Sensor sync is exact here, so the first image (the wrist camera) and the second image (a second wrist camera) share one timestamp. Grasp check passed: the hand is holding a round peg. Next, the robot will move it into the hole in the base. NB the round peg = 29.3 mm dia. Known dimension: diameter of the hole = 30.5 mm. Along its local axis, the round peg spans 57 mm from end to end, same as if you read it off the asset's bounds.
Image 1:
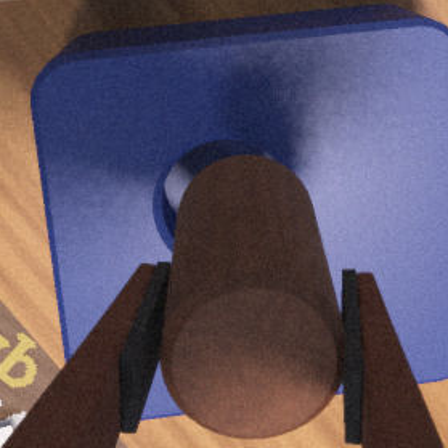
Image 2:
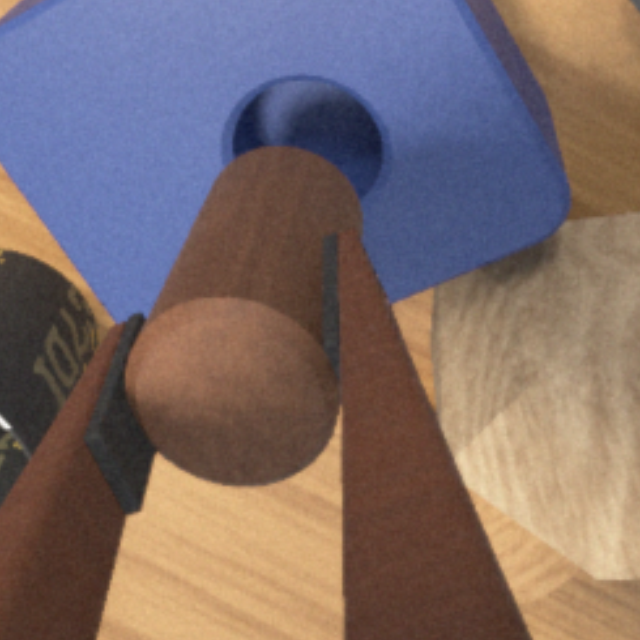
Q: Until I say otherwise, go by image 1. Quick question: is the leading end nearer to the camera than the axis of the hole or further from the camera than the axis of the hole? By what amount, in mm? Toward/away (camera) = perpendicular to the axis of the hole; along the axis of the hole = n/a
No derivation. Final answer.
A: nearer, 2.2 mm
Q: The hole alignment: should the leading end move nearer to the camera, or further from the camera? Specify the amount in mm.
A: further, 2.2 mm
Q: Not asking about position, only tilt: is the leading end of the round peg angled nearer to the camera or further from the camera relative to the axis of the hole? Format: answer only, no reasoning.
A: nearer
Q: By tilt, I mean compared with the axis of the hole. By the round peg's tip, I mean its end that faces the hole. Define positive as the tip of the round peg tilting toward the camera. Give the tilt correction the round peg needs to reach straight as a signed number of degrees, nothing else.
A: -4
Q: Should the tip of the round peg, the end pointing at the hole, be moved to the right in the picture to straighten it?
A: No
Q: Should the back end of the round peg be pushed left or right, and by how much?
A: Right, 3°
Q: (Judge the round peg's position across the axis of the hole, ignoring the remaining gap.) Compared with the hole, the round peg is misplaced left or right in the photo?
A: Right
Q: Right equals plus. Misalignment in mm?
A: 3.9 mm
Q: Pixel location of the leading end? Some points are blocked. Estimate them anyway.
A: x=245, y=216
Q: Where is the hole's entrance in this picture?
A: x=226, y=204
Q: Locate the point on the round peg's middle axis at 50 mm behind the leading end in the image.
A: x=253, y=338
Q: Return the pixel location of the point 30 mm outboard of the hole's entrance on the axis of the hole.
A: x=232, y=250
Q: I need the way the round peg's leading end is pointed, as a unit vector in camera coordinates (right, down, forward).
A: [-0.05, -0.23, 0.97]
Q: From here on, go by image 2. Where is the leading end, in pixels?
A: x=284, y=215
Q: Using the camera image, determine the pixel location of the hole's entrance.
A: x=305, y=154
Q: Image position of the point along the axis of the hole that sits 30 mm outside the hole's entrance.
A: x=286, y=234
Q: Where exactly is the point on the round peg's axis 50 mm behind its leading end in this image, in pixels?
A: x=237, y=371
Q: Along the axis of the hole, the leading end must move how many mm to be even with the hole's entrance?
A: 17.2 mm
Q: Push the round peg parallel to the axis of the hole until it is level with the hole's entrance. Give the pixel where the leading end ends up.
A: x=296, y=172
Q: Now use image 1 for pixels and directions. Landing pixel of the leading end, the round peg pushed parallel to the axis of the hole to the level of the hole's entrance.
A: x=241, y=193
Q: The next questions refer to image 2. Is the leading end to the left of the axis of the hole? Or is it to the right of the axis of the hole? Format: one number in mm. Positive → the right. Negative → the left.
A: -1.1
